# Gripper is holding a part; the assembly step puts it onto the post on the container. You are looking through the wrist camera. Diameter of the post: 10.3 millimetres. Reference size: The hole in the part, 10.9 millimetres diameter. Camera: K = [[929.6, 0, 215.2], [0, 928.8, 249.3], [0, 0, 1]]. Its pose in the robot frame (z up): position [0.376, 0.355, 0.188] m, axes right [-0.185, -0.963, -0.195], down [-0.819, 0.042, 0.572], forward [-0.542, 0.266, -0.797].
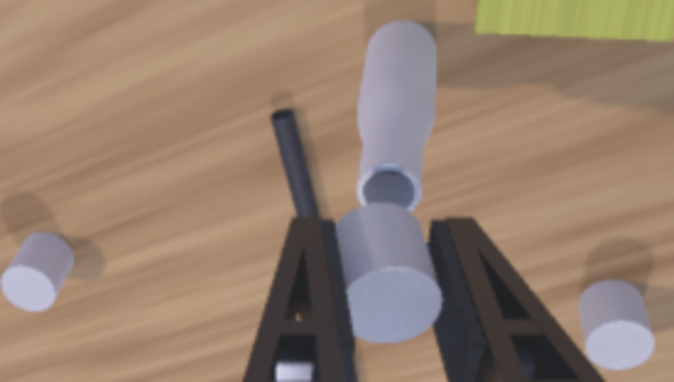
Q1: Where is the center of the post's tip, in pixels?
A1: [388, 192]
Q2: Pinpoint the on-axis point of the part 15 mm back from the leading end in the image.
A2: [390, 303]
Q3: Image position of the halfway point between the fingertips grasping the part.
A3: [378, 249]
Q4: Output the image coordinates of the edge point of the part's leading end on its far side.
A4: [371, 275]
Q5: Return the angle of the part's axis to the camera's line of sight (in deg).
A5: 38 degrees
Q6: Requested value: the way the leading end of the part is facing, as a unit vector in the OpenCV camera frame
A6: [0.00, -0.61, 0.79]
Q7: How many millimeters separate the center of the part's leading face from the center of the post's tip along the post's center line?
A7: 12 mm
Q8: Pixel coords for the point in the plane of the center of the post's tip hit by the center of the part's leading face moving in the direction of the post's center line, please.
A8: [379, 198]
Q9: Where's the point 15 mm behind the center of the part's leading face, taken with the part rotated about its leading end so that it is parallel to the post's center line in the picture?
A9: [369, 299]
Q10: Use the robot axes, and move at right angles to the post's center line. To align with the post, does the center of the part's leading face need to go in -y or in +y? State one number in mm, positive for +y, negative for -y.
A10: -2
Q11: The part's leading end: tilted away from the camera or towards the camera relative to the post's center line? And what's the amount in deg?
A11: Towards, 2 degrees
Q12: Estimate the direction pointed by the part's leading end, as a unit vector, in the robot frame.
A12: [0.07, 0.18, -0.98]
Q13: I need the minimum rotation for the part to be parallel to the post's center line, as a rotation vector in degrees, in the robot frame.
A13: [-11, 4, 0]
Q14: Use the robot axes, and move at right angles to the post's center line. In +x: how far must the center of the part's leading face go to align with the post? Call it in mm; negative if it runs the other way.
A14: +1
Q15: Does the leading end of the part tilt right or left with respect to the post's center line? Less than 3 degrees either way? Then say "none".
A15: Left
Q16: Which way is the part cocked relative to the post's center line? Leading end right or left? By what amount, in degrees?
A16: Left, 11 degrees
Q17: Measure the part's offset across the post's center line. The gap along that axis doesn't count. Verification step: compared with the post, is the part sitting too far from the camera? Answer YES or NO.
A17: YES
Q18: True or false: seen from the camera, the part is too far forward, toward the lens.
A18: False
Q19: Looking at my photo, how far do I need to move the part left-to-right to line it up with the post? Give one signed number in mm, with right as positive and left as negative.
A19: +1 mm
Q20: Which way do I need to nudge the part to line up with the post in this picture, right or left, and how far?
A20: Right, 1 mm
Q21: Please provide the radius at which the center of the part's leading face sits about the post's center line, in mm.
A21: 2 mm
